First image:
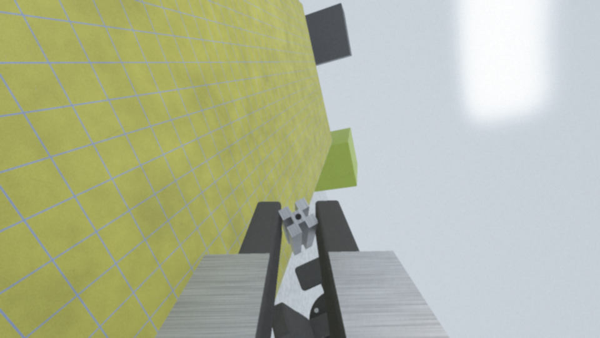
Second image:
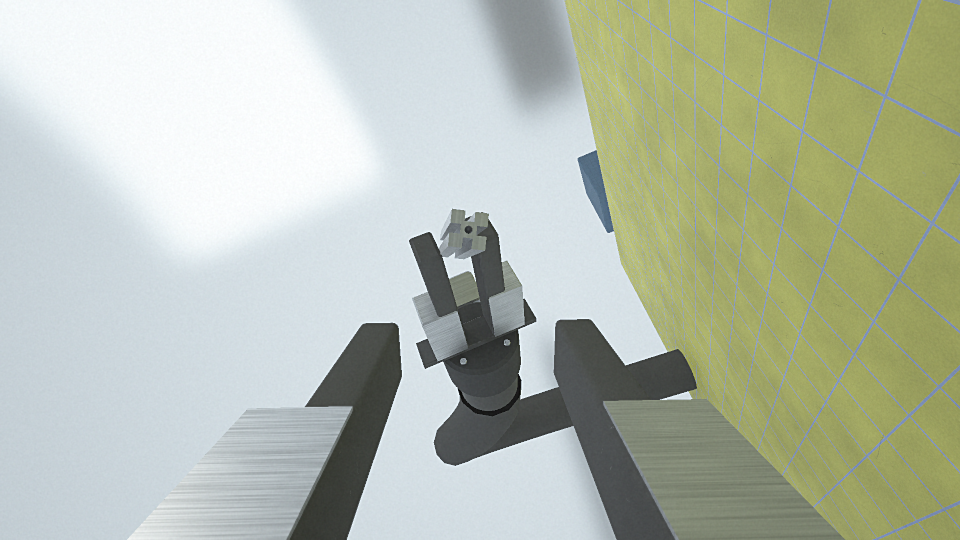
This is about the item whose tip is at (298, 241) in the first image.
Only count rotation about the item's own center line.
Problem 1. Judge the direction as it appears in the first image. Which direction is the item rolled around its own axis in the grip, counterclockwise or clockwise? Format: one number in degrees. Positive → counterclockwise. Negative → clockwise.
28
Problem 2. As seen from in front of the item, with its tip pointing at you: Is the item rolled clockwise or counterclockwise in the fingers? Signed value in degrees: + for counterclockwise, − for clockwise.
-28
